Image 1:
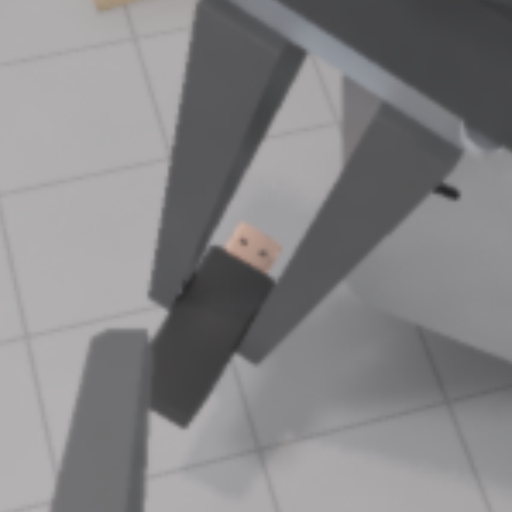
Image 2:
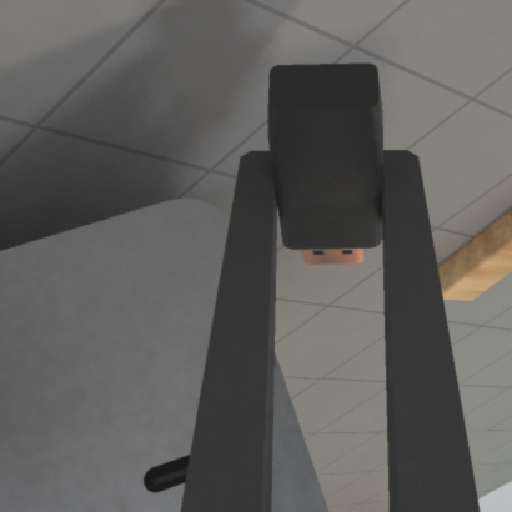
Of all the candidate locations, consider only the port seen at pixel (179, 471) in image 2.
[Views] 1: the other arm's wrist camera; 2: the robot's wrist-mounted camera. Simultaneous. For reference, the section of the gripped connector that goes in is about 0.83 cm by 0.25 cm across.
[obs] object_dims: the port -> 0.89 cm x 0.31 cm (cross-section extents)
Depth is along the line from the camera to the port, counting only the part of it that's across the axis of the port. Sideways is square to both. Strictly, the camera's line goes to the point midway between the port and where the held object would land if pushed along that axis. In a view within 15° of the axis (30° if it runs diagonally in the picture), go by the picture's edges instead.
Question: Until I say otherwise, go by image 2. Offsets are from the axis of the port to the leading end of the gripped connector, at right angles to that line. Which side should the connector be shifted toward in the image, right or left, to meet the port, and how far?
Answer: Left, 23.5 mm
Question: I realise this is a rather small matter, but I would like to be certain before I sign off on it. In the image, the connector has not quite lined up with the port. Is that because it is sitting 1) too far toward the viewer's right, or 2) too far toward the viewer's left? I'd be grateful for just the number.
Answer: 1
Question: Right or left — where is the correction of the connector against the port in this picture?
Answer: Left
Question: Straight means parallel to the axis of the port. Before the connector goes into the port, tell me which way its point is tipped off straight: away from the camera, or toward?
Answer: Toward
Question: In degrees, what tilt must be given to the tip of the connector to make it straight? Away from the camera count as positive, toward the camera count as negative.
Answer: +4°
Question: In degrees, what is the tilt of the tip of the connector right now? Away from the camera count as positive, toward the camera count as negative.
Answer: -4°
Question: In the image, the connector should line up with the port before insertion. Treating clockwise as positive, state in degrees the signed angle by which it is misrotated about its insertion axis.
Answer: +19°
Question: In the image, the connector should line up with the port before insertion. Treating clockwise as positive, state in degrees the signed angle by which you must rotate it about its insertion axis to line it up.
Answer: -19°
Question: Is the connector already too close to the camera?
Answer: No
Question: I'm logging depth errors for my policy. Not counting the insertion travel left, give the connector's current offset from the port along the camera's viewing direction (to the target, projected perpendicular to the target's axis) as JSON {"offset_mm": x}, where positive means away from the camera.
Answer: {"offset_mm": 20.4}
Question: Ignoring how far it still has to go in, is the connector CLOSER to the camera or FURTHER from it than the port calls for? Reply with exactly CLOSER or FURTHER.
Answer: FURTHER
